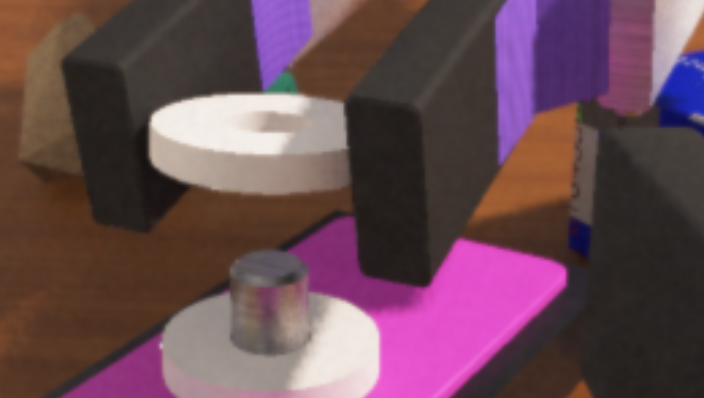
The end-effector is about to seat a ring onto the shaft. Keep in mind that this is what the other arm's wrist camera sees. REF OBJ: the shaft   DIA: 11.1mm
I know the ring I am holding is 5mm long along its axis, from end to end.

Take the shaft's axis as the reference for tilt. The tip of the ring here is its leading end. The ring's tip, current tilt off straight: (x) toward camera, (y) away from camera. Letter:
x

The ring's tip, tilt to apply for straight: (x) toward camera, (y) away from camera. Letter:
y

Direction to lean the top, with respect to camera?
Toward the camera.

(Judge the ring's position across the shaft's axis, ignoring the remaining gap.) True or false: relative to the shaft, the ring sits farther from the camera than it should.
False

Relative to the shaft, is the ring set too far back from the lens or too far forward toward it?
Too far forward toward the lens, 4.3 mm.

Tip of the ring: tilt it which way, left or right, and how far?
2.2° to the right

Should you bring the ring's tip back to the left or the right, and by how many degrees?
The right, 2.2°
